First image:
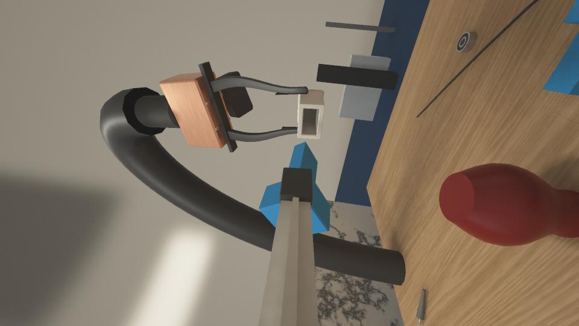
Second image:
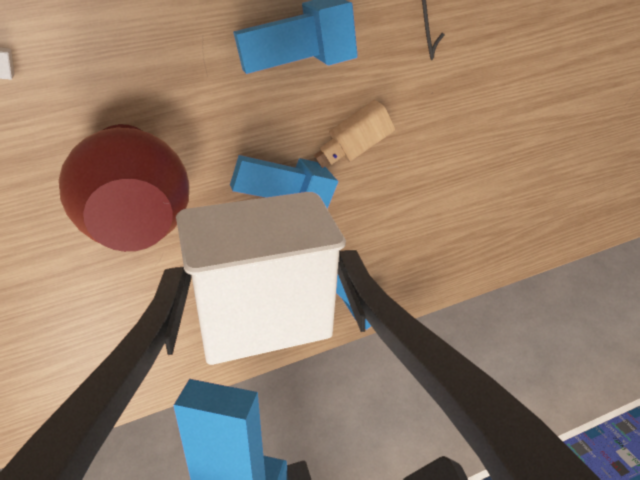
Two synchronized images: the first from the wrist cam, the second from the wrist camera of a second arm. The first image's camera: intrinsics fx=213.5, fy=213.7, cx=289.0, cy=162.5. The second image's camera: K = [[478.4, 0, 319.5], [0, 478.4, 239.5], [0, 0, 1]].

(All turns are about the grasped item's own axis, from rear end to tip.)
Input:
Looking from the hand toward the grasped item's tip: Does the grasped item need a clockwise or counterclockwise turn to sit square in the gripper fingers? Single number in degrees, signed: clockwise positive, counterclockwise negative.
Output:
31
